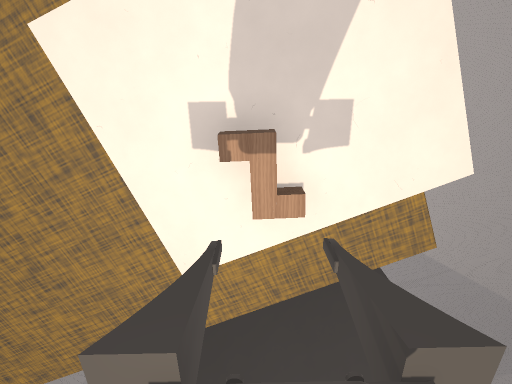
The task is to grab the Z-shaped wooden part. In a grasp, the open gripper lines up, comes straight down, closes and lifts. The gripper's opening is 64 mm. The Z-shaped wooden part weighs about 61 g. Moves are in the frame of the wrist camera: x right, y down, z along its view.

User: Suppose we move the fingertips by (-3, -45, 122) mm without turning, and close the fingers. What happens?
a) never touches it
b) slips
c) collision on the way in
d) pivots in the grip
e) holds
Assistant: e

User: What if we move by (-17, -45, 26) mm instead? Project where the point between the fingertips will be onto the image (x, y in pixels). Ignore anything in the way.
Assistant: (246, 175)

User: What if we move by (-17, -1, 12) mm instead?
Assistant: (246, 239)

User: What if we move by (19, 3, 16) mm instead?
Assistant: (298, 243)

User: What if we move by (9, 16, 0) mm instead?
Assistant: (286, 269)
